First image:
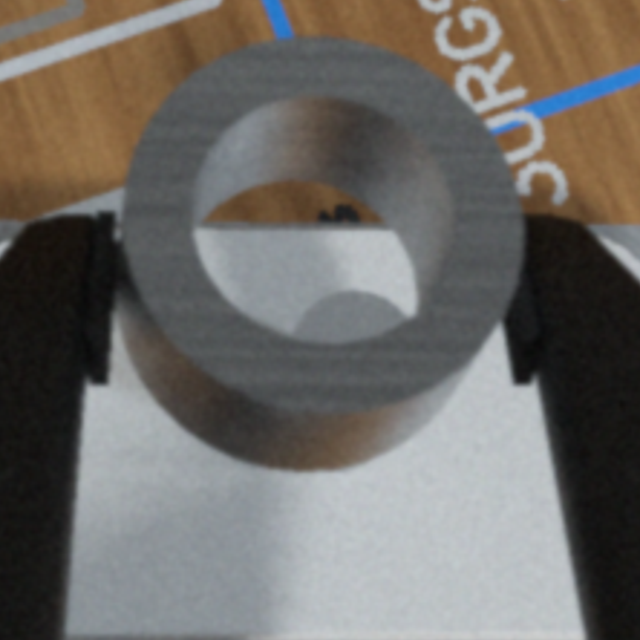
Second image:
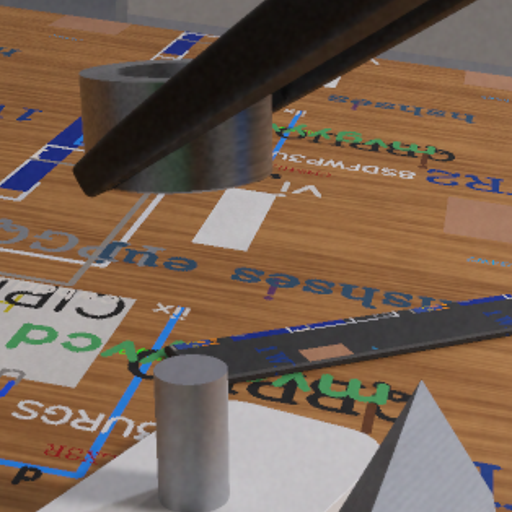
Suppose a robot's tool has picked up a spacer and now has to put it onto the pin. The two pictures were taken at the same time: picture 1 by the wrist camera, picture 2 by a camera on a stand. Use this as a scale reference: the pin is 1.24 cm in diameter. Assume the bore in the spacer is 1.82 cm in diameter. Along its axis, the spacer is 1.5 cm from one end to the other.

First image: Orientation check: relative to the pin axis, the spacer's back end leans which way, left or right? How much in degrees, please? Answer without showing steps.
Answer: 2° right
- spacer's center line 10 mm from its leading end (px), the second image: [176, 107]
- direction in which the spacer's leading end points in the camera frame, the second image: [0.02, 0.95, 0.31]
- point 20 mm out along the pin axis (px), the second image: [187, 256]
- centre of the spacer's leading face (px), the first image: [297, 291]
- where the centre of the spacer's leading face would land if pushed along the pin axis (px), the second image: [186, 394]
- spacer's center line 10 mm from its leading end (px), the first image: [314, 244]
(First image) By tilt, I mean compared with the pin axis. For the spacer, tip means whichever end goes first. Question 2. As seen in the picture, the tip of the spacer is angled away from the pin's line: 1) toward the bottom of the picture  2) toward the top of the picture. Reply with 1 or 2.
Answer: 1
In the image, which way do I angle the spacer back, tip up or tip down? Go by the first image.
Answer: Tip up
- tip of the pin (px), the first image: [356, 354]
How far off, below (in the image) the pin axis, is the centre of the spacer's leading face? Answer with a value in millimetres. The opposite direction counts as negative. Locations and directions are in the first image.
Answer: 5
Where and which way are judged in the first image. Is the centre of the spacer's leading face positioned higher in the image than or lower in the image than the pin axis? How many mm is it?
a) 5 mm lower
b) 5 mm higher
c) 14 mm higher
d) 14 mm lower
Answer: a
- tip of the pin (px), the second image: [190, 369]
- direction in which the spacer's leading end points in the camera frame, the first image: [-0.09, 0.46, 0.89]
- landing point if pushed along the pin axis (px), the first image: [267, 405]
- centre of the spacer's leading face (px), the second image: [180, 174]
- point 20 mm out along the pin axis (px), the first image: [380, 292]
